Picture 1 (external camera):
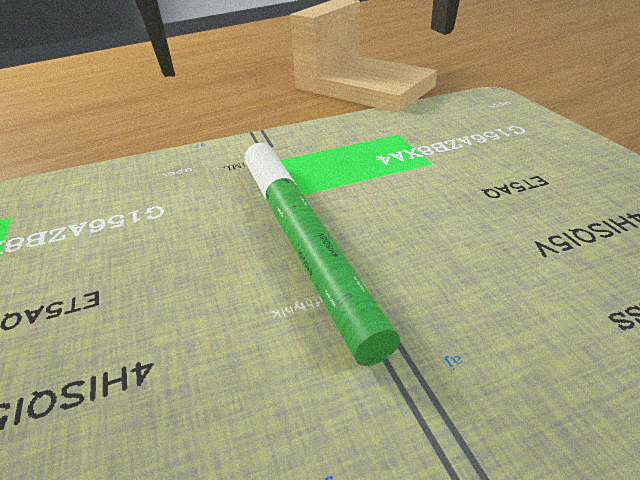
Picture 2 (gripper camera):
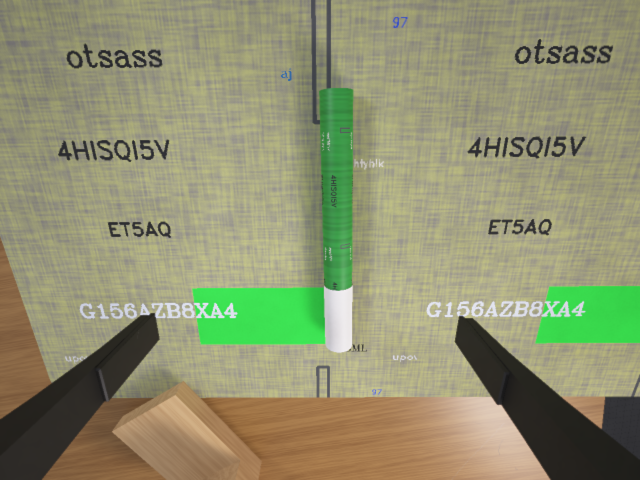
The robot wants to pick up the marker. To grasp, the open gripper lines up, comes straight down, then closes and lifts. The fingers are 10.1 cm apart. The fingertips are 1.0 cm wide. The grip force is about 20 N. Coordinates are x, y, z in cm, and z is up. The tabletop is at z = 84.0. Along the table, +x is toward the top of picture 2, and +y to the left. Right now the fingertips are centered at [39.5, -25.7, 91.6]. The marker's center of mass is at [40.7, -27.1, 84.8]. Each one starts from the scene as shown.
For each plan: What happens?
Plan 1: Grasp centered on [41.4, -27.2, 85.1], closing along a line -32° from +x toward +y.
It slips out of the fingers as they lift.
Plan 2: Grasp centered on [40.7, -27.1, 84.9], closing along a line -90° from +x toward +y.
It's held firmly, and lifts cleanly.
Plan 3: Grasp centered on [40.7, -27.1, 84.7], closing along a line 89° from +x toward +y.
It's held firmly, and lifts cleanly.
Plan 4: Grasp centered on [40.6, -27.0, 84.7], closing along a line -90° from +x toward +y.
It's held firmly, and lifts cleanly.
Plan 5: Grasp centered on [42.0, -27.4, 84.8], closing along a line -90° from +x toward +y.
It's held firmly, and lifts cleanly.
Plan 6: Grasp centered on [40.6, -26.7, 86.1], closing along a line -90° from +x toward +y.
The fingers miss it, and close on air.
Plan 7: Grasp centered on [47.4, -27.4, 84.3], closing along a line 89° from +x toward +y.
It's held firmly, and lifts cleanly.
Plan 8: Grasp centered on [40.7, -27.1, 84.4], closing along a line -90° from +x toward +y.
It's held firmly, and lifts cleanly.
